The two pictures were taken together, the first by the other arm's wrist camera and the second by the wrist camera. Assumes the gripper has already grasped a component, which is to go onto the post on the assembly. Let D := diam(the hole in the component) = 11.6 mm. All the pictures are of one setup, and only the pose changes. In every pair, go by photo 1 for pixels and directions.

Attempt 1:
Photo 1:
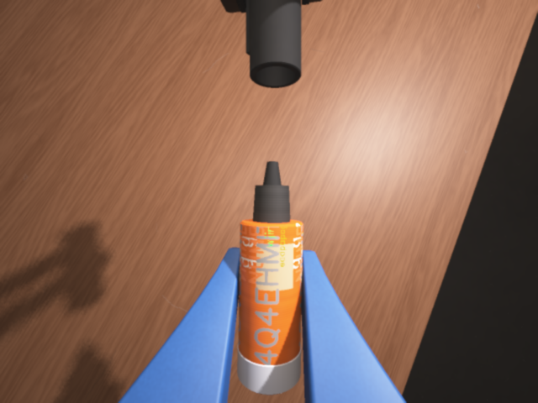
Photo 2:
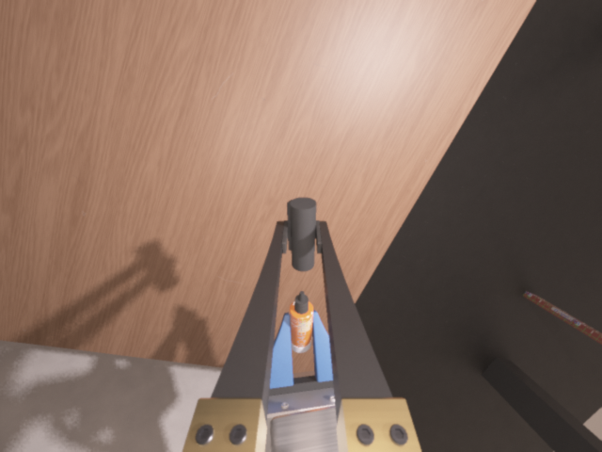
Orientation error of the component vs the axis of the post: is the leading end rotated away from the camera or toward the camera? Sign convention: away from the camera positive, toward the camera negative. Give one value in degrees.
0
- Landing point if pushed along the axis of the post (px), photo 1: (273,162)
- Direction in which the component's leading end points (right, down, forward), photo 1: [0.00, 1.00, 0.01]

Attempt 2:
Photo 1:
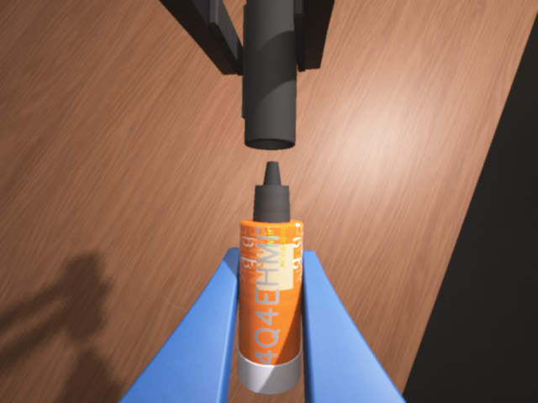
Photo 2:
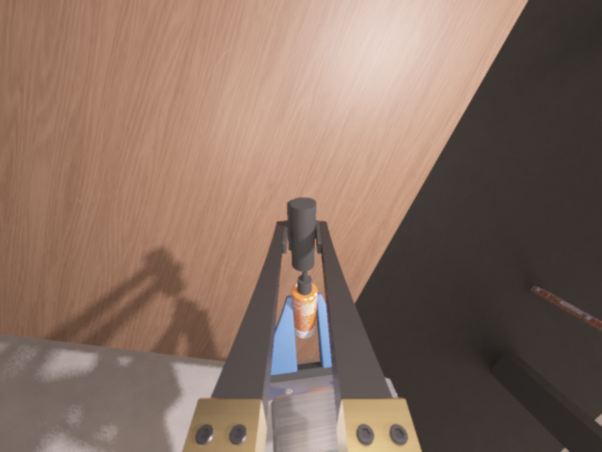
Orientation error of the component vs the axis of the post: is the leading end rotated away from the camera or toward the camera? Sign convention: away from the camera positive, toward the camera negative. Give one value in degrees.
0
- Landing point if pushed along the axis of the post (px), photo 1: (269,162)
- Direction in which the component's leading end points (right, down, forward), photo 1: [-0.02, 1.00, 0.02]

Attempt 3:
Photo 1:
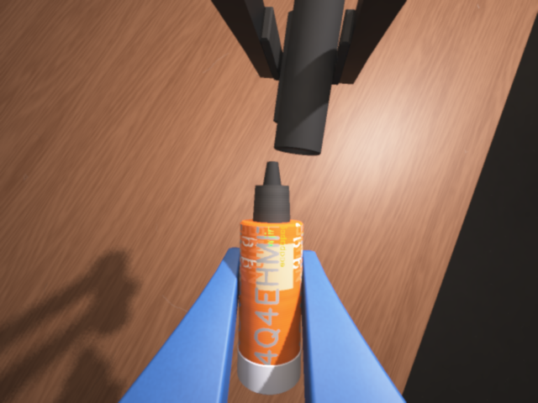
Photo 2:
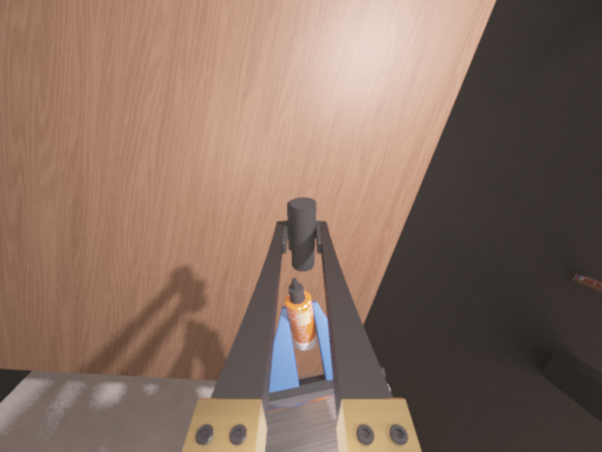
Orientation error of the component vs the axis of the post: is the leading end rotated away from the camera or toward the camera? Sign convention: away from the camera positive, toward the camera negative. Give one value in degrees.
4
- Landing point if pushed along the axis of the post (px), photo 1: (296,166)
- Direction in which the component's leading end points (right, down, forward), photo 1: [-0.14, 0.99, 0.09]
